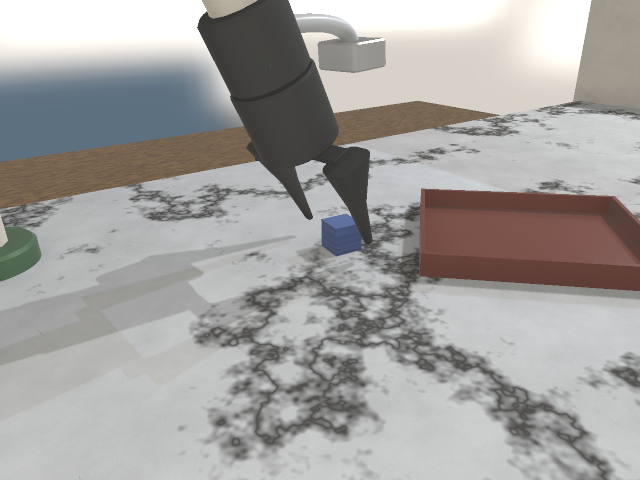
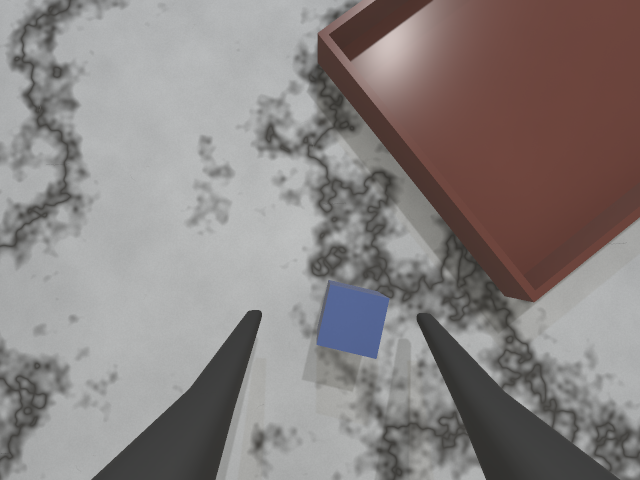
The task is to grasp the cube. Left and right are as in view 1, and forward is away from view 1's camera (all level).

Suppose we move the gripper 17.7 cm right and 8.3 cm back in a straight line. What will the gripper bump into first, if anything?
The cube
